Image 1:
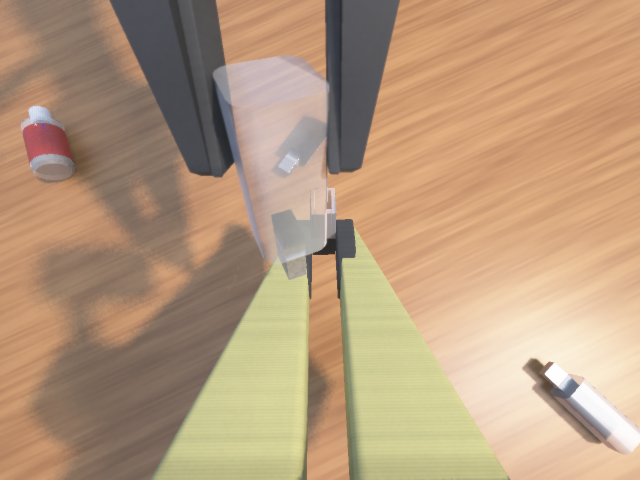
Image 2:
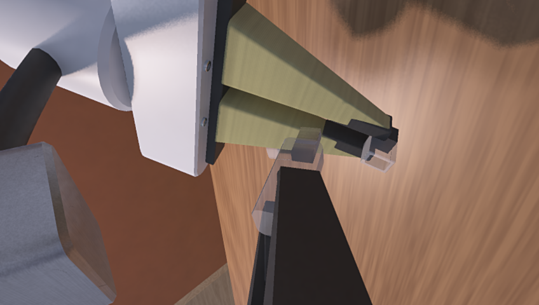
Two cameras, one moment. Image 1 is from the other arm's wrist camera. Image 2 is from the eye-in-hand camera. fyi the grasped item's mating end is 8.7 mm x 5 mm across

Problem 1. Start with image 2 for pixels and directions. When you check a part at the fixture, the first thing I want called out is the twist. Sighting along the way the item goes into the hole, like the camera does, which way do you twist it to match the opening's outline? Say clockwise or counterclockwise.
clockwise
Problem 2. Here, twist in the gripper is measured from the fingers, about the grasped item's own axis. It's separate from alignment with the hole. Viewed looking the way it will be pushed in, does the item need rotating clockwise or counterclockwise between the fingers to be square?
clockwise
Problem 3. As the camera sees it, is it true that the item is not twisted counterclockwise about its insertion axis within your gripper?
No
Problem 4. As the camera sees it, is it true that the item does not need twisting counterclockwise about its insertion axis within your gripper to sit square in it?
Yes
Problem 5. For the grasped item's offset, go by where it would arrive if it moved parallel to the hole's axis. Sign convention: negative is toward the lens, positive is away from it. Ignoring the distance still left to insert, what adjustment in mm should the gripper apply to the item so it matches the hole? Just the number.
15.8
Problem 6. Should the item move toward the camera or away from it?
away
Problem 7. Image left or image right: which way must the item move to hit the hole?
Image right
